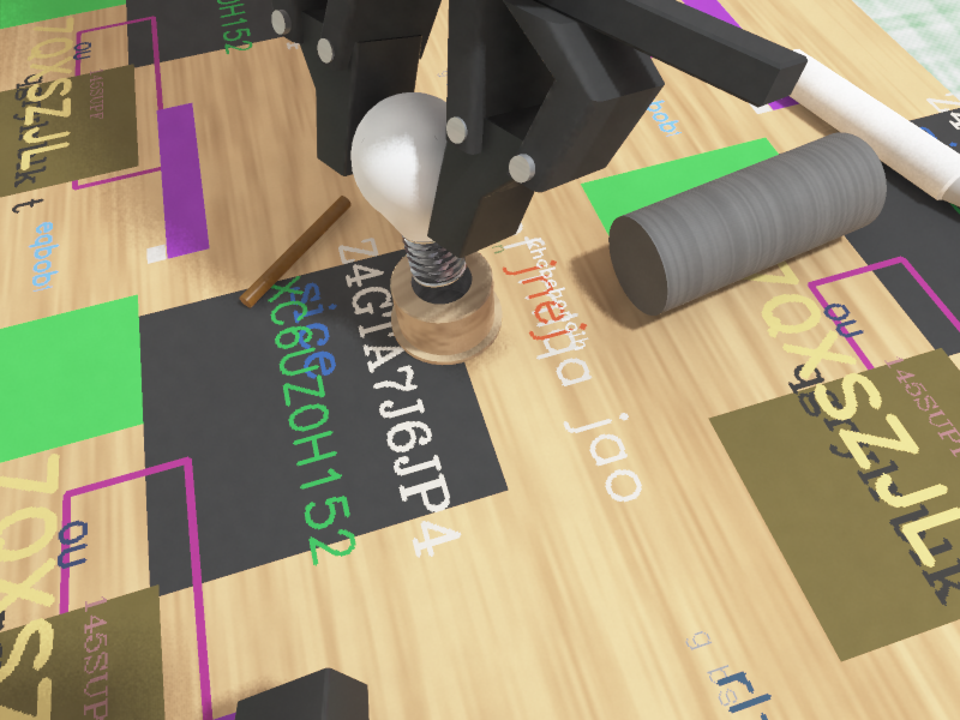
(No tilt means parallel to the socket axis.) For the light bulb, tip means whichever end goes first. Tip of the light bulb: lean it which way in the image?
Left

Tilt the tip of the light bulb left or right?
Left

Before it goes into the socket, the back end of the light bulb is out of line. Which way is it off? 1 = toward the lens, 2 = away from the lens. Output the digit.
2
